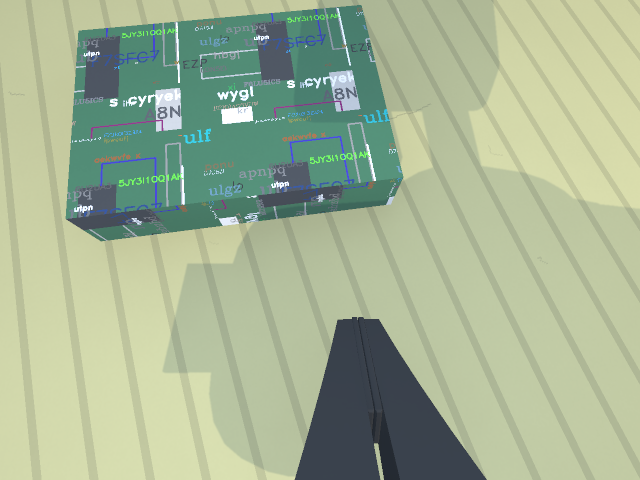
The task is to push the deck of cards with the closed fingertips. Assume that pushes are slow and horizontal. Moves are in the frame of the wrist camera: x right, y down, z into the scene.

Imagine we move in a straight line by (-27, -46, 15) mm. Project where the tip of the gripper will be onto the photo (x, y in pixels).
(261, 161)

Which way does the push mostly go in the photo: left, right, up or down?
up

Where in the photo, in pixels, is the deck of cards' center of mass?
(236, 118)

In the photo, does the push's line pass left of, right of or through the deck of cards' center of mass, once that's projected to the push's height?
Through it

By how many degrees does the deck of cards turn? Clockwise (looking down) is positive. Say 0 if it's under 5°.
0

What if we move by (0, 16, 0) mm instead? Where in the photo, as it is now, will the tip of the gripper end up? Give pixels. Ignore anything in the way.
(356, 393)
